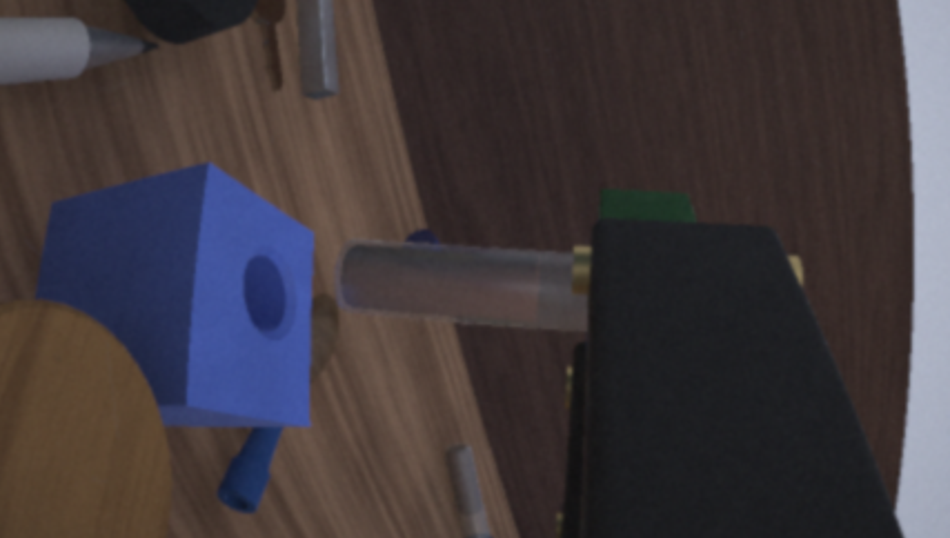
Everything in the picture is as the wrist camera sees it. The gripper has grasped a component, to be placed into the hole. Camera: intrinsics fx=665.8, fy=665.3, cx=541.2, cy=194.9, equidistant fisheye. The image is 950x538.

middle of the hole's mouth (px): (271, 292)
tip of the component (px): (346, 275)
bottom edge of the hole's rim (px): (277, 331)
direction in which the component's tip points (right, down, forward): [-1.00, -0.05, 0.05]
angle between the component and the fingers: 90.0°
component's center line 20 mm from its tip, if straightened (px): (456, 260)
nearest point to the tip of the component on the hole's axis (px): (341, 284)
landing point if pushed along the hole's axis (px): (276, 284)
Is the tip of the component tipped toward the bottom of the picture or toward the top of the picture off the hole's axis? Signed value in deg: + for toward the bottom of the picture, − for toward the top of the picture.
-11.5
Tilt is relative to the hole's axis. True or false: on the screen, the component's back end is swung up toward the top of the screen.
False
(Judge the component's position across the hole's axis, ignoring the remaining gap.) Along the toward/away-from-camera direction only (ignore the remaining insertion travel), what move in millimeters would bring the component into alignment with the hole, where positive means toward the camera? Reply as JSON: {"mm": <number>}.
{"mm": 2.0}
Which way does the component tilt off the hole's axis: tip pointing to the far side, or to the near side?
near side
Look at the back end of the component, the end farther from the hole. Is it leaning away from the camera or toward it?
Away
